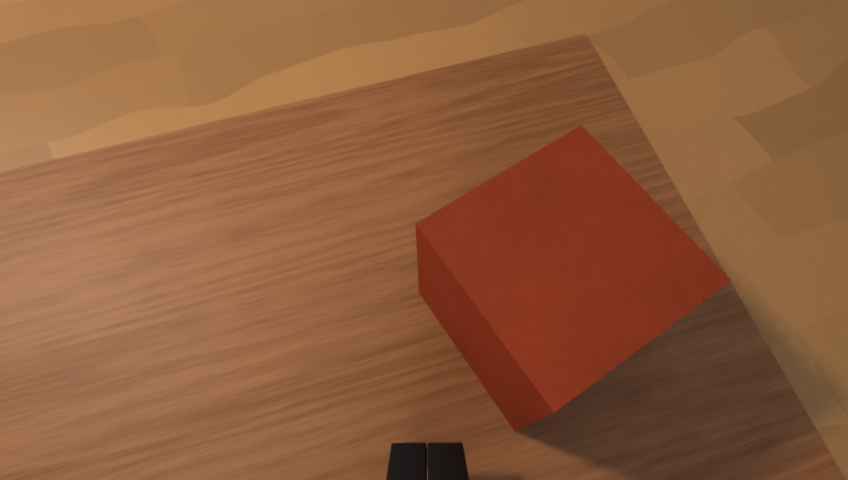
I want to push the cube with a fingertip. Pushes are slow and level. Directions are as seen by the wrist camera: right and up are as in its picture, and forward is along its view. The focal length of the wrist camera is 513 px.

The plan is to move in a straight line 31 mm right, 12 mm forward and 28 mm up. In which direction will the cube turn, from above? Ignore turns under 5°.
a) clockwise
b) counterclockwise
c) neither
b

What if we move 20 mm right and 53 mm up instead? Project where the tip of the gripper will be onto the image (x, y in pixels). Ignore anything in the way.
[508, 261]

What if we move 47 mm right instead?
[612, 471]

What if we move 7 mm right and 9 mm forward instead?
[453, 456]
